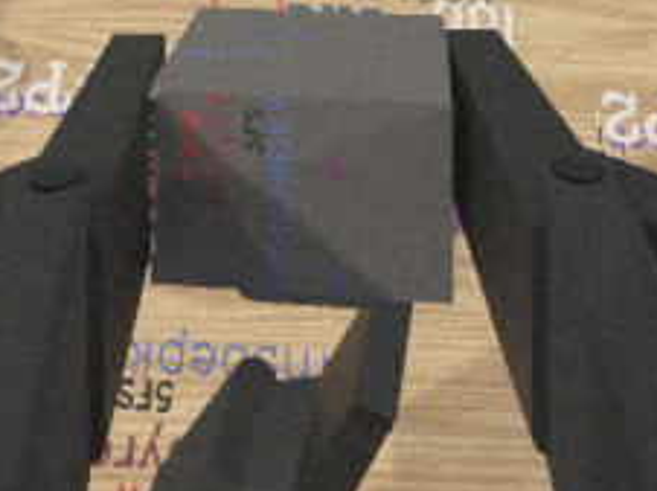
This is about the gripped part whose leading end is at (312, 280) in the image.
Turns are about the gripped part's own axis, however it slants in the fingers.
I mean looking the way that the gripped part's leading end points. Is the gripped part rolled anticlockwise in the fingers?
no
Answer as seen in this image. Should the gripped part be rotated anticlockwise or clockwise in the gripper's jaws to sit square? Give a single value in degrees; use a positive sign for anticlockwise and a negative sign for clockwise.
8
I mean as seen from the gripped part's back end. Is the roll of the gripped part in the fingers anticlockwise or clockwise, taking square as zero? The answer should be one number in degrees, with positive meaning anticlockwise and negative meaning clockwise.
-8
